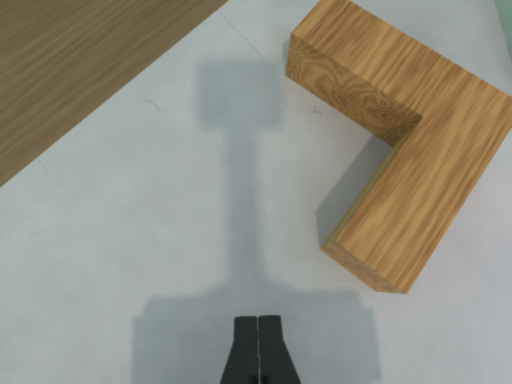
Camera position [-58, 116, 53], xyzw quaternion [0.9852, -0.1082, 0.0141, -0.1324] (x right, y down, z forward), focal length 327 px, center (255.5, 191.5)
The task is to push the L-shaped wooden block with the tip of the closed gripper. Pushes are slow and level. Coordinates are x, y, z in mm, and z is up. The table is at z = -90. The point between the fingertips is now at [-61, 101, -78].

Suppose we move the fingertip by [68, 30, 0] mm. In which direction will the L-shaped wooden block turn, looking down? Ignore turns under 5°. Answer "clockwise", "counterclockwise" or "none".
counterclockwise

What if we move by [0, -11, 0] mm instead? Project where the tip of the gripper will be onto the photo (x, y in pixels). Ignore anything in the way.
[264, 355]

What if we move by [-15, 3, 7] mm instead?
[213, 327]

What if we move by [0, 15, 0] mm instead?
[249, 282]
